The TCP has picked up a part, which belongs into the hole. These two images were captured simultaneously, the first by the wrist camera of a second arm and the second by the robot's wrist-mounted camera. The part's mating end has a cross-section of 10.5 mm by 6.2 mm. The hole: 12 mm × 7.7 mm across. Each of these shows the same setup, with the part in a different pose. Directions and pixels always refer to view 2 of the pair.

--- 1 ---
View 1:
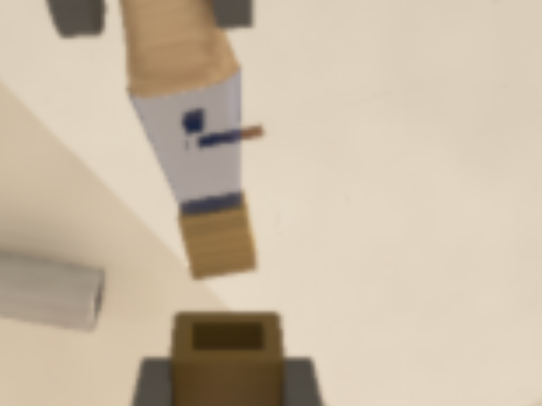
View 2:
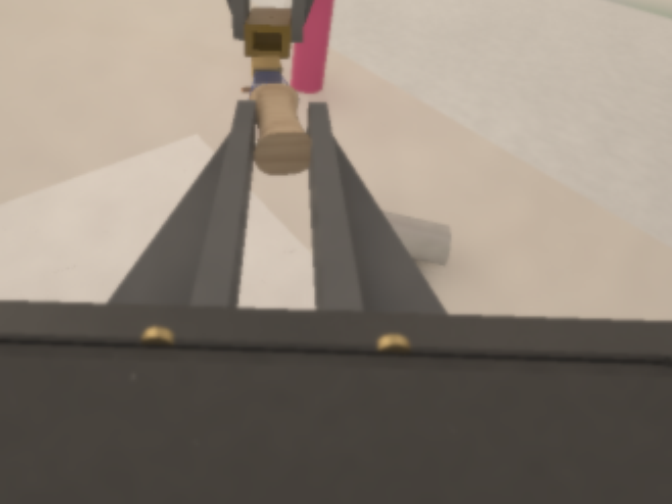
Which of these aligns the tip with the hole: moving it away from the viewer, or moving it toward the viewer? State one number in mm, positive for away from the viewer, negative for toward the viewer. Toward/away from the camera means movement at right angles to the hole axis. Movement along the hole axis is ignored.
-4.7

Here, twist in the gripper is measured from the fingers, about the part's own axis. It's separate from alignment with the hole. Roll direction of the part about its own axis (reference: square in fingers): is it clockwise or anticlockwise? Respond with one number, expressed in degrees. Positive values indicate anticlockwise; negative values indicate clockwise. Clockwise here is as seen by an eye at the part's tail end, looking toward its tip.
0

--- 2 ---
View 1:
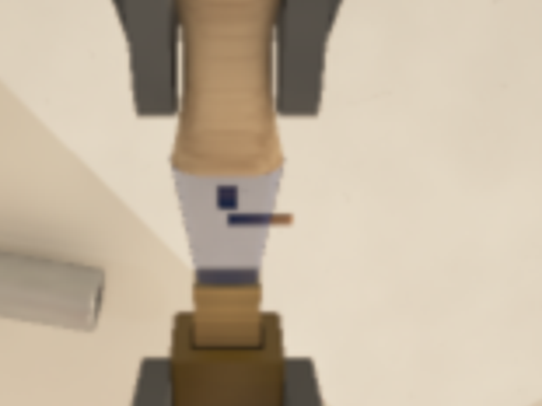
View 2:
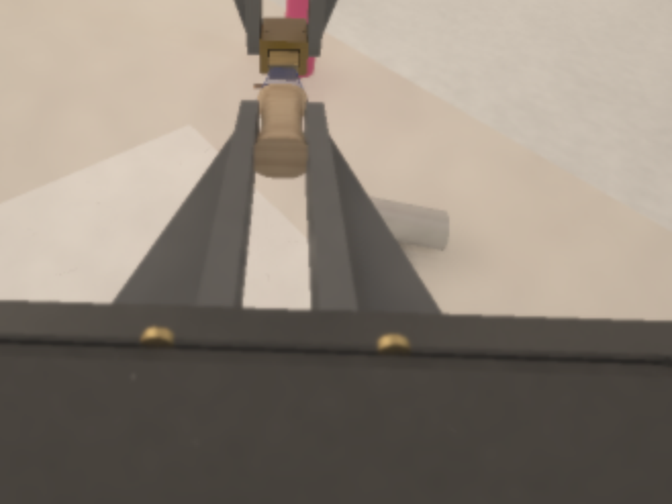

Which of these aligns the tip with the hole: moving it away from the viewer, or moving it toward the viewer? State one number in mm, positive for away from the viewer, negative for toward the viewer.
0.0

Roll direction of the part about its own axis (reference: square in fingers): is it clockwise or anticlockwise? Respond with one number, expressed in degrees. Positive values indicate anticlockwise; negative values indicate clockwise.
0

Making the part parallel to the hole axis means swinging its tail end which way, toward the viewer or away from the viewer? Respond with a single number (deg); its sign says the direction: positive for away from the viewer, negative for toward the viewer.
0

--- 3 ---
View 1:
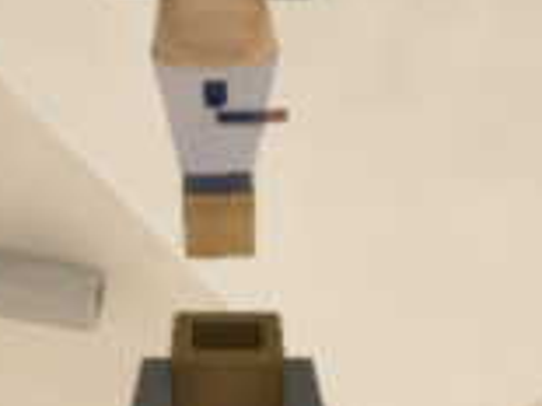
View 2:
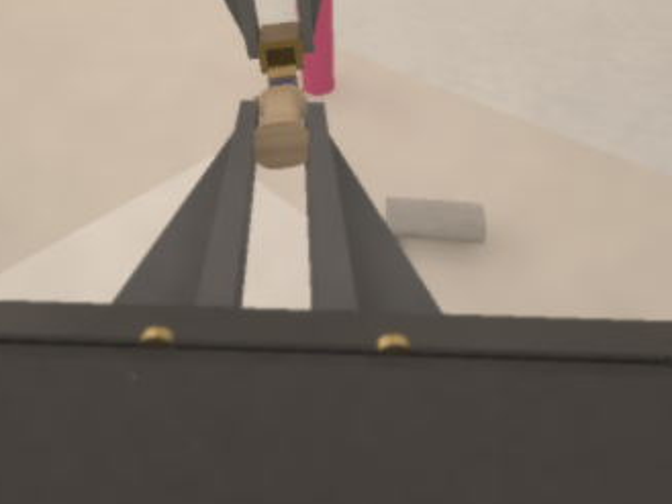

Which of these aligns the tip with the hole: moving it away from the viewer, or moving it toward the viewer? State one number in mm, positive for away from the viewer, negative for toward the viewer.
-0.9

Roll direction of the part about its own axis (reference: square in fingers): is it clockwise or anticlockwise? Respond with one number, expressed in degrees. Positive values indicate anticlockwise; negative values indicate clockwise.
11

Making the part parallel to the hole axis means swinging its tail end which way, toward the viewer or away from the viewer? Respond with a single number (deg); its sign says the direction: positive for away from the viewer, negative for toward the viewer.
7

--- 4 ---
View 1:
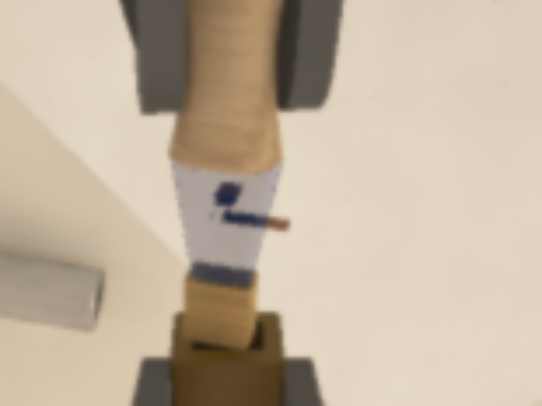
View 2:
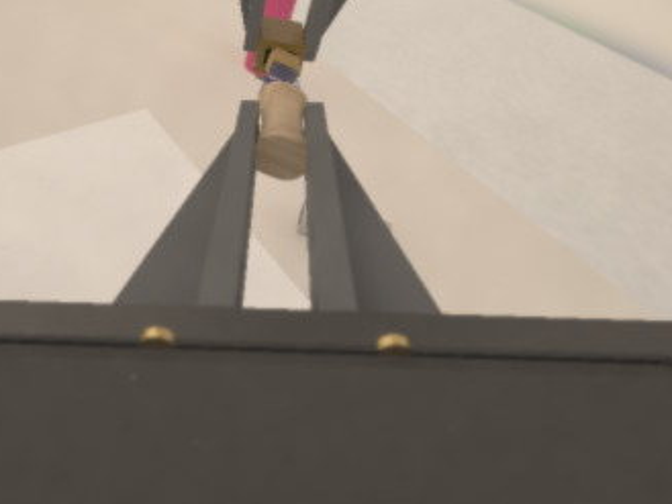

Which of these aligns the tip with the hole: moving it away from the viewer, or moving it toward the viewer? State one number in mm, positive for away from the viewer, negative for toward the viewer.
0.9

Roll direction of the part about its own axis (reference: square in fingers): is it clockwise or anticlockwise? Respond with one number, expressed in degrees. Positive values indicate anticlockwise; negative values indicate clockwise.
-25

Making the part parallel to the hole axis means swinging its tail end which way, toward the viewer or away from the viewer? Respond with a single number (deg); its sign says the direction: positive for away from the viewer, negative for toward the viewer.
0
